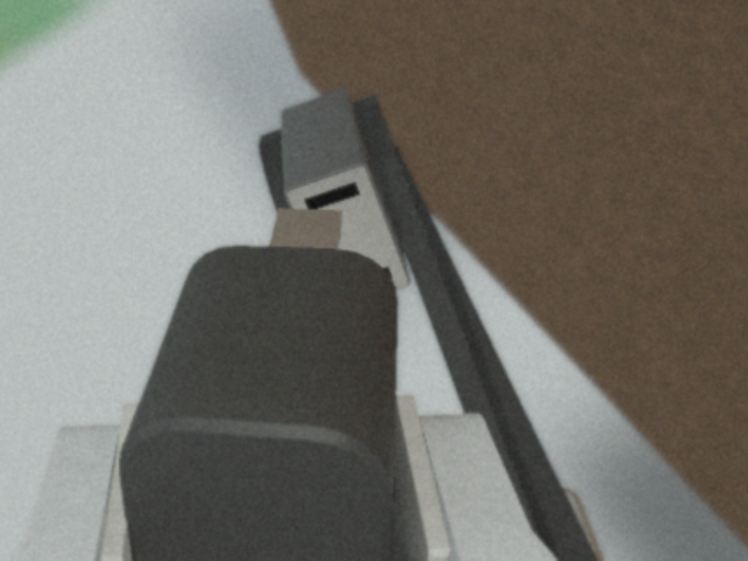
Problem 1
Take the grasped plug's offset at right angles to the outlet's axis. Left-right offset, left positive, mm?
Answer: 5 mm
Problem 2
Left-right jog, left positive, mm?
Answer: -5 mm
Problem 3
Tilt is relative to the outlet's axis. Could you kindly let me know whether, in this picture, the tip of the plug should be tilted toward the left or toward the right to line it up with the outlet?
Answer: The tip should be tilted toward the left.
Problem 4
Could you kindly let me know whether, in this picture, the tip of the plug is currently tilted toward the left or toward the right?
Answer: The tip is tilted toward the right.
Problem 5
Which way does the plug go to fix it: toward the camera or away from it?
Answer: Away from the camera, 10 mm.
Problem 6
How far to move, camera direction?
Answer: 10 mm away from the camera.
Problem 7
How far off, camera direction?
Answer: 10 mm too close to the camera.
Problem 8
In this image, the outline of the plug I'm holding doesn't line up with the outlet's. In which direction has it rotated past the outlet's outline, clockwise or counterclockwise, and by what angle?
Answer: Clockwise, 19°.
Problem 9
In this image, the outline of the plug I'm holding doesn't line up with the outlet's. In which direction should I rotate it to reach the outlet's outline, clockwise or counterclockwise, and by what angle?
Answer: Counterclockwise, 19°.
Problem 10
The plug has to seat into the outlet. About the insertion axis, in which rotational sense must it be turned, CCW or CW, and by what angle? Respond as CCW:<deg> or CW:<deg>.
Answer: CCW:19
